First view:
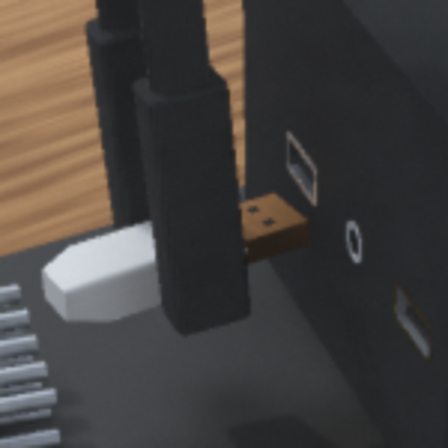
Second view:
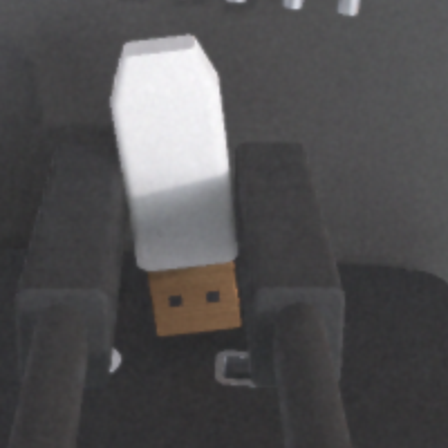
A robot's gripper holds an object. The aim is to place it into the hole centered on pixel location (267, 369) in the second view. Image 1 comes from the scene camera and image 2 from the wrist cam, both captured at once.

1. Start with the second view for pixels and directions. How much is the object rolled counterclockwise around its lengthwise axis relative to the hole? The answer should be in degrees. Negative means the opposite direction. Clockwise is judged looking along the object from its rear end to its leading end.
4

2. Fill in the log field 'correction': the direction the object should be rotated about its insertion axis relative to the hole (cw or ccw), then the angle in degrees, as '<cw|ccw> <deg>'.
cw 4

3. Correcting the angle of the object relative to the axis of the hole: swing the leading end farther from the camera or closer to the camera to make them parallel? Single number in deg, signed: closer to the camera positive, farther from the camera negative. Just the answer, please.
-1

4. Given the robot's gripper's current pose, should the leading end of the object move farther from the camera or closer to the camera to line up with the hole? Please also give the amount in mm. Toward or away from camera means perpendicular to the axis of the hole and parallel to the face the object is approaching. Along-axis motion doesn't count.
3 mm closer

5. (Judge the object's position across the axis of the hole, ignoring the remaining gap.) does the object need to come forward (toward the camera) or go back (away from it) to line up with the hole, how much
forward, 3 mm

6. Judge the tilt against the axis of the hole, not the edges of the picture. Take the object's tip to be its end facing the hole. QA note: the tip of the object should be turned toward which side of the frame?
Left

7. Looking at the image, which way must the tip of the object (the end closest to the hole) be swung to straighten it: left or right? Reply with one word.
left

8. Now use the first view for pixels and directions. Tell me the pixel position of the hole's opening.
(301, 168)

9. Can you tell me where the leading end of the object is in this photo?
(292, 218)

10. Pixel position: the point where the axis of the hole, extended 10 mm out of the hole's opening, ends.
(245, 180)

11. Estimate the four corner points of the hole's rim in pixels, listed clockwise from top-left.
(288, 137), (314, 172), (314, 200), (288, 164)

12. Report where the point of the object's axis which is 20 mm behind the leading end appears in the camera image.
(183, 253)

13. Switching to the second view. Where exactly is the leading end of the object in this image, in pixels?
(199, 323)

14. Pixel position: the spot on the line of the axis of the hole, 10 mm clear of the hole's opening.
(271, 311)

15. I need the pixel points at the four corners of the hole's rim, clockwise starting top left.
(224, 355), (310, 360), (312, 383), (222, 378)

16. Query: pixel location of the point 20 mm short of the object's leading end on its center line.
(181, 201)

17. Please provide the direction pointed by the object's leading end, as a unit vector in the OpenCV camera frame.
[0.12, 0.93, 0.35]

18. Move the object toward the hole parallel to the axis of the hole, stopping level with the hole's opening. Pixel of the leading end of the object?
(197, 353)

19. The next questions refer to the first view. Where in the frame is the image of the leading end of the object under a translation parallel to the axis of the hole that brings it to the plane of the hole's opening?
(322, 212)

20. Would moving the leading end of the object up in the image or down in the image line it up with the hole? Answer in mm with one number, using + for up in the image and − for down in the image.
8

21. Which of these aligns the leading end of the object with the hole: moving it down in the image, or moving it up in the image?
up
